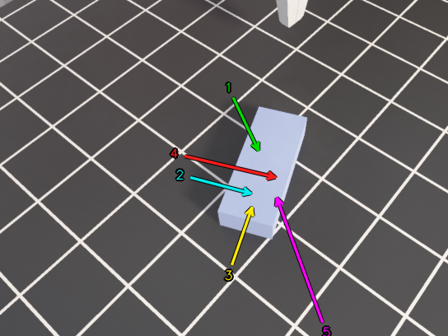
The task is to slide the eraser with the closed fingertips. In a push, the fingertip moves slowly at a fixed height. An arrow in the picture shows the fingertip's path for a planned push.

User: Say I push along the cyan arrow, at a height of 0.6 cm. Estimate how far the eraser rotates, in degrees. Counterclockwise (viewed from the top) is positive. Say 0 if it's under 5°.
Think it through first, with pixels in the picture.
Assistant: The push goes from (191, 177) to (250, 193).
In the picture, it goes mostly right.
The center of mass is at (265, 169).
The push's line passes below the center of mass.
Pushing right, below the center of mass, turns it counterclockwise.
Answer: 22
